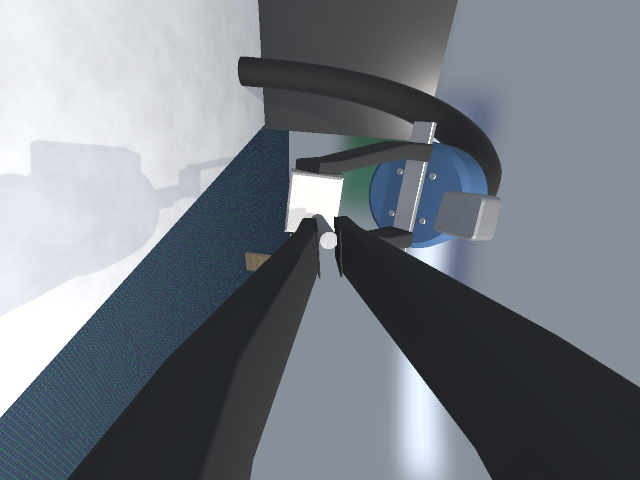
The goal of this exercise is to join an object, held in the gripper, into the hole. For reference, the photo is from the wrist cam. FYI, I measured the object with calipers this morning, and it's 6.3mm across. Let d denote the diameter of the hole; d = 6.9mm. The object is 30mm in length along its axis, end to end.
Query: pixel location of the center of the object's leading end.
(317, 221)
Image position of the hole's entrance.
(310, 219)
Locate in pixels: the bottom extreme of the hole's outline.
(310, 226)
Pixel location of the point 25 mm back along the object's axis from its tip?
(326, 236)
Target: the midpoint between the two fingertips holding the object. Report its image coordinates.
(325, 237)
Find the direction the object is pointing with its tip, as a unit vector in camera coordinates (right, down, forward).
[-0.12, -0.28, 0.95]
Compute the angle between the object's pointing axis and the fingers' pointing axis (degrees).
6 degrees
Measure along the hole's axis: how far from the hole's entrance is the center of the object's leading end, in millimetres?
Hard to tell when looking along the axis: probably 1 to 16 mm. A side view would settle it.
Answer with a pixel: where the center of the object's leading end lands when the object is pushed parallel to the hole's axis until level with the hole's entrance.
(316, 216)
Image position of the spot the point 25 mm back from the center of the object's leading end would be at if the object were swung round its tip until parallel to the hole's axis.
(323, 236)
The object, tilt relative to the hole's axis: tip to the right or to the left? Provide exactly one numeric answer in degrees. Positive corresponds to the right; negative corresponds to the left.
-3
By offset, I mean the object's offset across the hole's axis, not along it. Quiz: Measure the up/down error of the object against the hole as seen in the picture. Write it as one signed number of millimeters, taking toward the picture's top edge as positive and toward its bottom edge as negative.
+2 mm
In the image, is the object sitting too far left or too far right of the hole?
Right
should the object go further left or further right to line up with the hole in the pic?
further left
